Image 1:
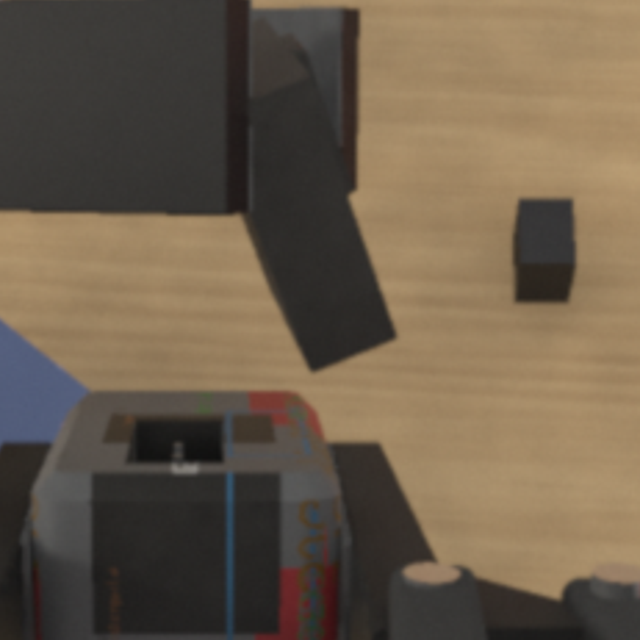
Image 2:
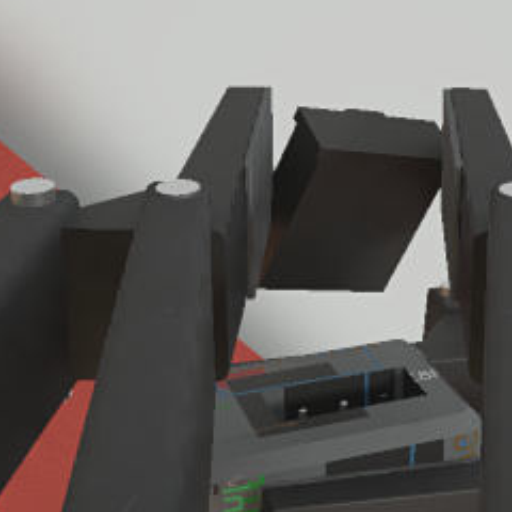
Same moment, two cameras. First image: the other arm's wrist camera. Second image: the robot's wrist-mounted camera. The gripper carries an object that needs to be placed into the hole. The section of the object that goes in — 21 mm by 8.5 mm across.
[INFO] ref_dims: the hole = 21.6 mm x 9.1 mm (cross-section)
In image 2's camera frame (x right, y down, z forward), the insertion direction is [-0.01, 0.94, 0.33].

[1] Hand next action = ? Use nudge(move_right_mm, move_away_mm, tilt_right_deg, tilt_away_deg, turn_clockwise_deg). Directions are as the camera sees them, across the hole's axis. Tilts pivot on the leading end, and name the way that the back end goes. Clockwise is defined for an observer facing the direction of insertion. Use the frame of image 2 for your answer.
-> nudge(4.5, -14.1, -22, 15, 6)
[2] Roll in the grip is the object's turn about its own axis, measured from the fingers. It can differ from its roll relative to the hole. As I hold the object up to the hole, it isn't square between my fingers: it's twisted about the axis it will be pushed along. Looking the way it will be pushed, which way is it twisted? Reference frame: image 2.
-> Counterclockwise
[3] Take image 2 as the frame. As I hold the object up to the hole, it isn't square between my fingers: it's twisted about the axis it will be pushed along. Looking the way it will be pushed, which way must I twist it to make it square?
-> Clockwise
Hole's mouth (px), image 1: [177, 441]
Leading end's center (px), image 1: [331, 315]
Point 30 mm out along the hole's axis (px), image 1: [175, 124]
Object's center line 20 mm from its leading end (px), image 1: [260, 124]
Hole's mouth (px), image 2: [343, 393]
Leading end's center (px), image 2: [311, 272]
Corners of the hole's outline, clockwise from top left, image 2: [259, 392], [403, 366], [427, 394], [279, 423]
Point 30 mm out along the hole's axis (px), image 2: [343, 191]
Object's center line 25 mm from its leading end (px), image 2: [378, 138]
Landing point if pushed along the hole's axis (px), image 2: [312, 347]
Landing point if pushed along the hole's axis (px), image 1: [329, 441]
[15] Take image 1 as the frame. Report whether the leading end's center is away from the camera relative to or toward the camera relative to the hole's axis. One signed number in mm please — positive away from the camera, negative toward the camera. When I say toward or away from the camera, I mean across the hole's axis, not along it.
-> -0.1
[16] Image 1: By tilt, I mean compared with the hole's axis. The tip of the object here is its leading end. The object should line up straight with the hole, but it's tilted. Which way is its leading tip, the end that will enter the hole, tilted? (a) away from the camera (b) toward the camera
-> a
